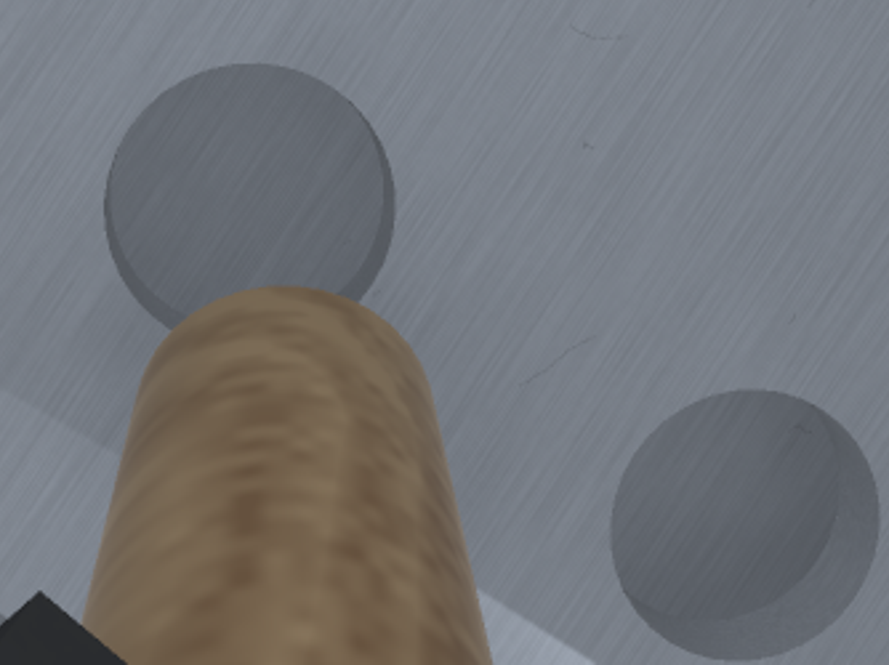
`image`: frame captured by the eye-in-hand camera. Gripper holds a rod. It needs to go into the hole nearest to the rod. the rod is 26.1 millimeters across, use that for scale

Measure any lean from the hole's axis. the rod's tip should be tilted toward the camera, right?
no
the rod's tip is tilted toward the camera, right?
yes
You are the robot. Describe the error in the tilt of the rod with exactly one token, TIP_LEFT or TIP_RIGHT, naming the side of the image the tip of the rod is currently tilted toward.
TIP_RIGHT
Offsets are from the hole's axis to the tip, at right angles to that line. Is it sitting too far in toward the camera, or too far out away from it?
Too far out away from it
